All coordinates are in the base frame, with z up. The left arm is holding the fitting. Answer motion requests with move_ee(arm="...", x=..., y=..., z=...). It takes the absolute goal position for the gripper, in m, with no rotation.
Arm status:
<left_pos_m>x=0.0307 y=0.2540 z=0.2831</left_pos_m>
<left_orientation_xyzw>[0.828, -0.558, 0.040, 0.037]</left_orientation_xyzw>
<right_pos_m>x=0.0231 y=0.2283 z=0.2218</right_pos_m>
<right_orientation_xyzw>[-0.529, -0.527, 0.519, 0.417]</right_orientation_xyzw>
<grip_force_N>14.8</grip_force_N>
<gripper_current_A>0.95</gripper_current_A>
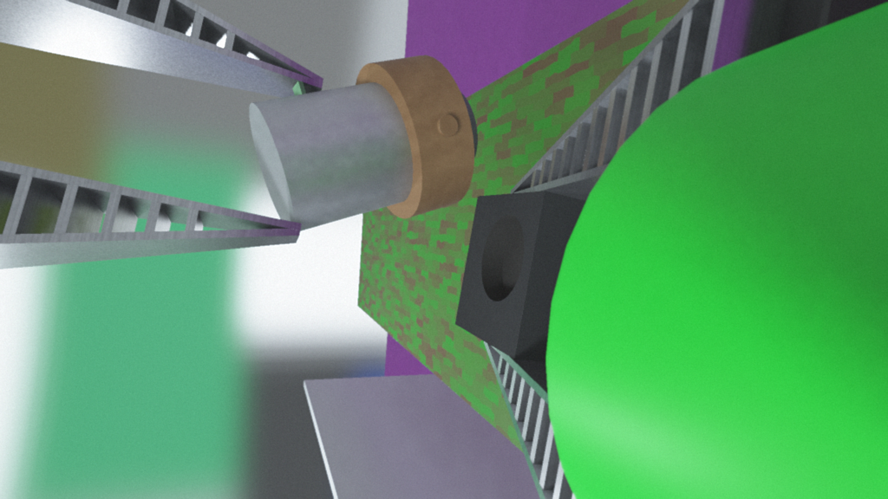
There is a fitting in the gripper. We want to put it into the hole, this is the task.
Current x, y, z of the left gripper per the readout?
x=0.0307 y=0.2540 z=0.2831
